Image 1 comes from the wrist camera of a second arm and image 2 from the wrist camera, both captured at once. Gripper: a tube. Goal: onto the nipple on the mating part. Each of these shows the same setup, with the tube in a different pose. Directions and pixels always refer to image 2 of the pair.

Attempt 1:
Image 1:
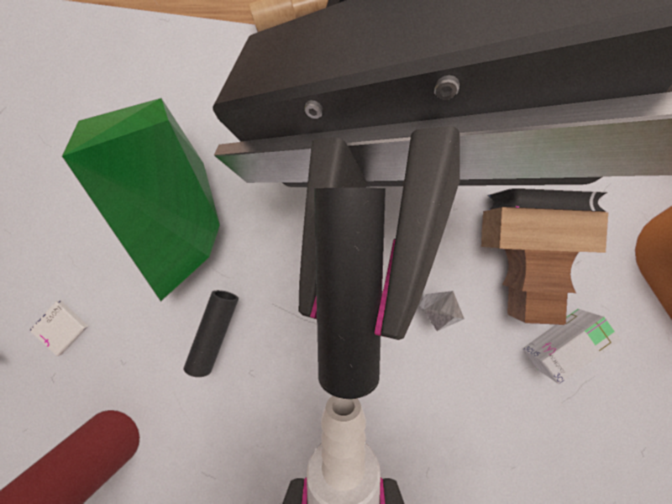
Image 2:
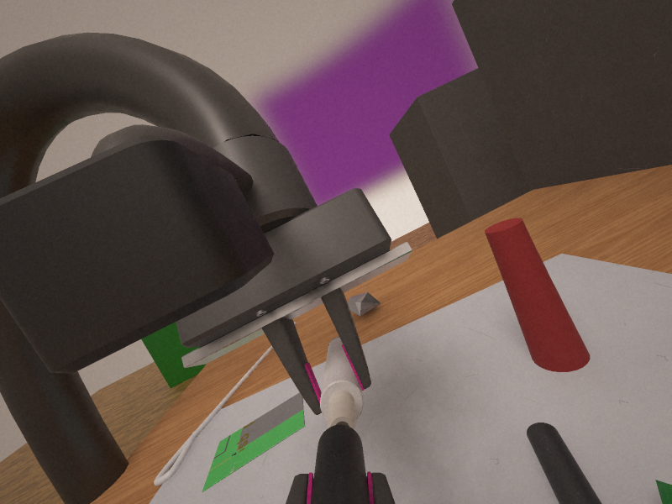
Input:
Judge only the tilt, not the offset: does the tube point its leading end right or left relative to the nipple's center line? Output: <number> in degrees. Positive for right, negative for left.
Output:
0

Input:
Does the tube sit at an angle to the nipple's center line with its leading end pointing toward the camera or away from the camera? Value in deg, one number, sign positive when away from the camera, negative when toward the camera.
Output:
0

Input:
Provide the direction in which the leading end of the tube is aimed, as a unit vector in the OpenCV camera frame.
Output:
[-0.01, 0.10, 0.99]

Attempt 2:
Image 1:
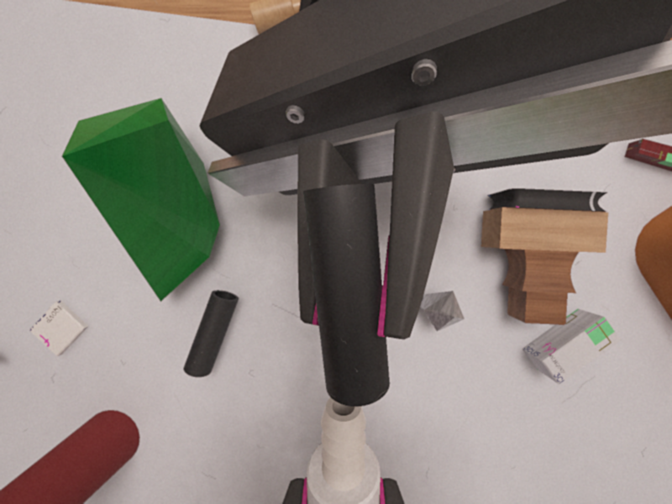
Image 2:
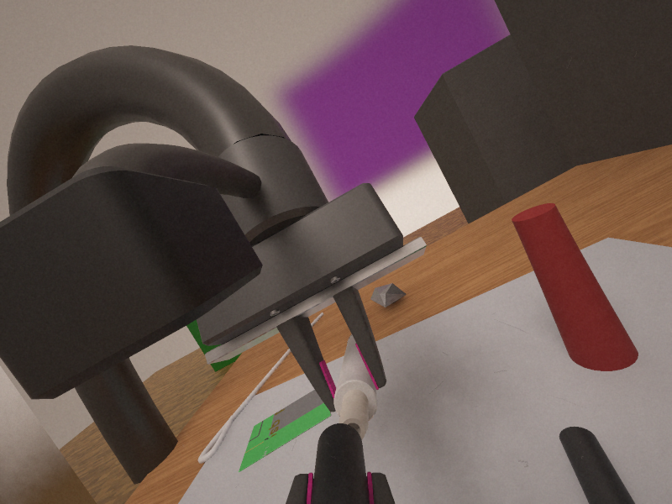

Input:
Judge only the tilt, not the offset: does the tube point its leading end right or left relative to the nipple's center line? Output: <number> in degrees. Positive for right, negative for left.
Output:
-6

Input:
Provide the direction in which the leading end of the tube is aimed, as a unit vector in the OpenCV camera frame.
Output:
[-0.01, 0.06, 1.00]

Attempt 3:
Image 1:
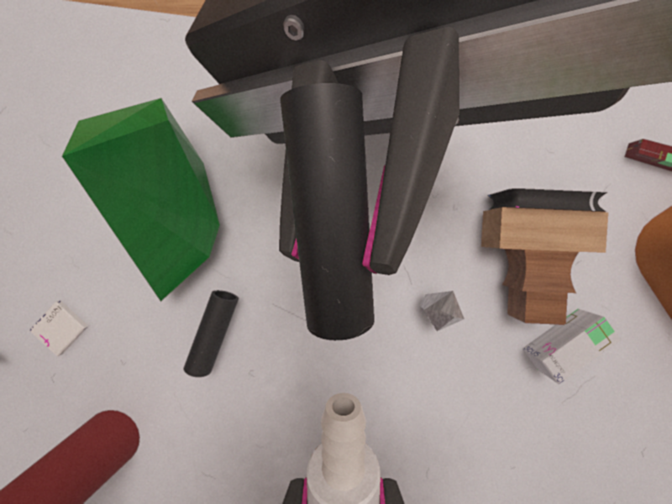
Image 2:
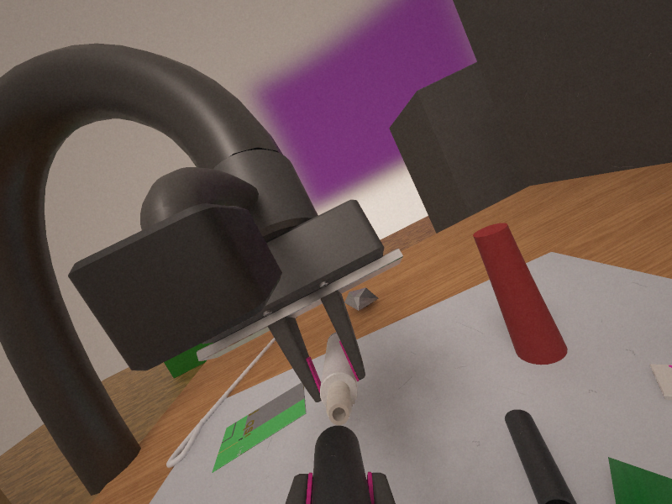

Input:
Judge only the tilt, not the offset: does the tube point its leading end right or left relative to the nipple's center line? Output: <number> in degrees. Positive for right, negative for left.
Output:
-3

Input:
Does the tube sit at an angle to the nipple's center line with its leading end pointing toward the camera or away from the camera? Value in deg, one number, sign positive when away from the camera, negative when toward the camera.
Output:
3

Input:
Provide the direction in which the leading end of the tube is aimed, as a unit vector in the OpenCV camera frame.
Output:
[-0.07, 0.13, 0.99]

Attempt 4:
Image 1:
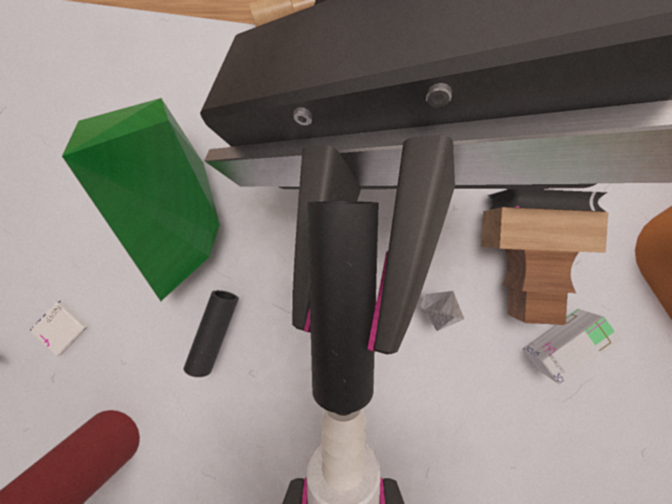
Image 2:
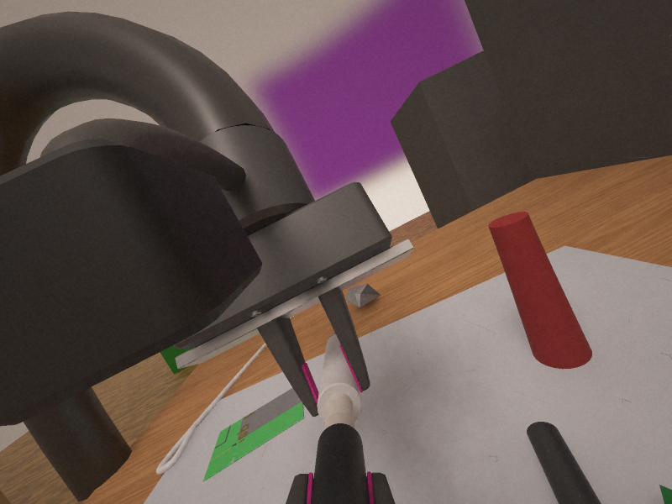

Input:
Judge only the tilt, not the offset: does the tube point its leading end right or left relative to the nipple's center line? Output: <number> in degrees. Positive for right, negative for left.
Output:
0

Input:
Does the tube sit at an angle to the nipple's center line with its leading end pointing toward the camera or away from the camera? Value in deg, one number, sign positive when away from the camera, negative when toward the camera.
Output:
0

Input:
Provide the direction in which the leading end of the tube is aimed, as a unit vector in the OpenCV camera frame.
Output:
[-0.01, 0.06, 1.00]

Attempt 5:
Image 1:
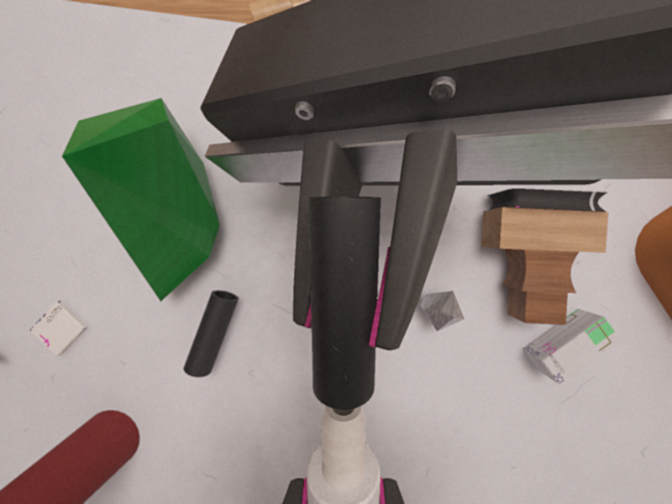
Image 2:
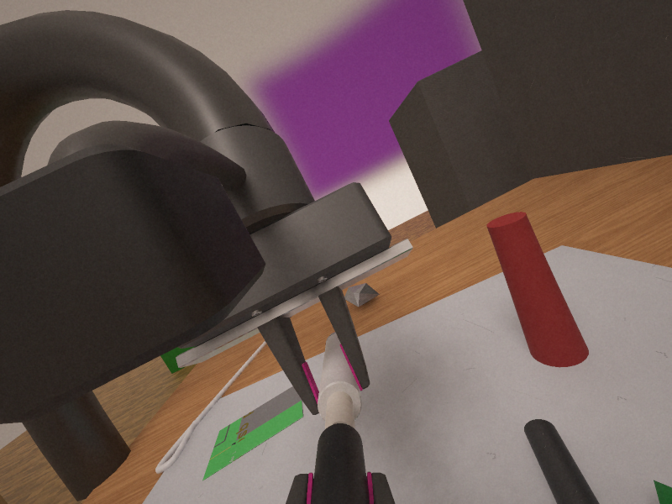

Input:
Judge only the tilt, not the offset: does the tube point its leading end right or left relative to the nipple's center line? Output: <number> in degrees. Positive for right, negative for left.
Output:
0

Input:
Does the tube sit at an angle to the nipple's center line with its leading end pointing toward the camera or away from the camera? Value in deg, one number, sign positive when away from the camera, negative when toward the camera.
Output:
0

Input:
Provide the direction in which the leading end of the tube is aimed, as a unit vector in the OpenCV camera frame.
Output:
[-0.01, 0.06, 1.00]
